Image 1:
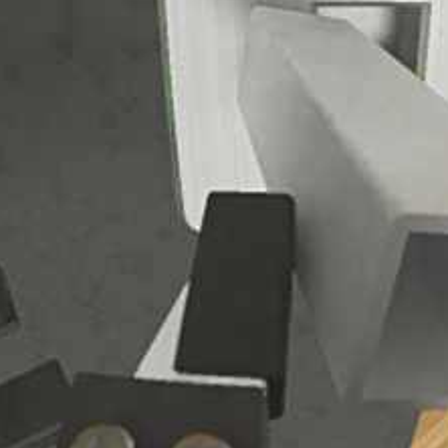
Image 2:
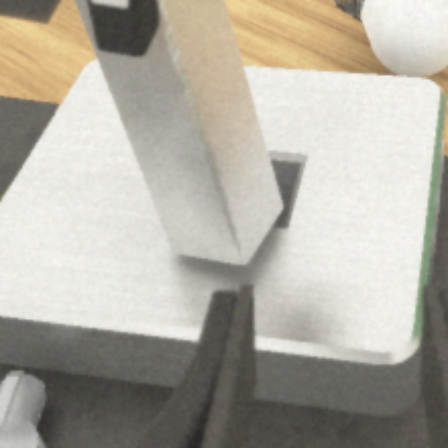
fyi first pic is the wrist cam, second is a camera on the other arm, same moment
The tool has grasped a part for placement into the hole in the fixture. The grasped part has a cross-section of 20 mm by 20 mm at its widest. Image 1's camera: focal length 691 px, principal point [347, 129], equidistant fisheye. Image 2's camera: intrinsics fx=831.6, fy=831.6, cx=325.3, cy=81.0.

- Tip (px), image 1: [293, 61]
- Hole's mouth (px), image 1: [369, 58]
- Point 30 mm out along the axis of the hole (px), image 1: [396, 130]
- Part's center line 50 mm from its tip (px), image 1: [359, 157]
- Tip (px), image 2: [228, 227]
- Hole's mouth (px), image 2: [249, 185]
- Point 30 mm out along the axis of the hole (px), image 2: [232, 92]
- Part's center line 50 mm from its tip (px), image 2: [165, 38]
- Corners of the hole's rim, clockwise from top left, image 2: [219, 150], [300, 157], [282, 223], [195, 214]
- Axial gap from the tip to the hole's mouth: 2.7 mm
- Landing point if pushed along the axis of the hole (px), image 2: [229, 235]
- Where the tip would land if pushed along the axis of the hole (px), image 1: [292, 56]
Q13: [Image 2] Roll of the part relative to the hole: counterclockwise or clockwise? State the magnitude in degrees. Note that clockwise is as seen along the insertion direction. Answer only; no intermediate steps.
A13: Clockwise, 11.8°
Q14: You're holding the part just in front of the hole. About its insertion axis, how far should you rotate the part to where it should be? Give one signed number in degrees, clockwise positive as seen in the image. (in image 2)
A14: -11.8°
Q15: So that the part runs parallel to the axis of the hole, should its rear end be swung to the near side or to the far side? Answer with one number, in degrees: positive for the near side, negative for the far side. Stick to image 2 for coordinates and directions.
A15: 9.9
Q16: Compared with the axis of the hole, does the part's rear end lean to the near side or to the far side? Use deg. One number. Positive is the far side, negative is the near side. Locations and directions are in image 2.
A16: 9.9
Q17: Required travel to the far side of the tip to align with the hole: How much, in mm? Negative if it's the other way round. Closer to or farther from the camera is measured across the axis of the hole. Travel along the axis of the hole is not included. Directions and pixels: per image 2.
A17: 14.1
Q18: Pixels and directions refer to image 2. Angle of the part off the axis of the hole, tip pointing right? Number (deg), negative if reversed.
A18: 5.2
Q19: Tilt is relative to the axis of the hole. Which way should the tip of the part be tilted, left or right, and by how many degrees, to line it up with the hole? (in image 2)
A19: Left, 5.2 degrees
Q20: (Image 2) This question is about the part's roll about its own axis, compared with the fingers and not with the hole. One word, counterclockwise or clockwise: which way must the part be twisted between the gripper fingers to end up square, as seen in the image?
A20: counterclockwise
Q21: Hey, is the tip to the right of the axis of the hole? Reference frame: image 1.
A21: No
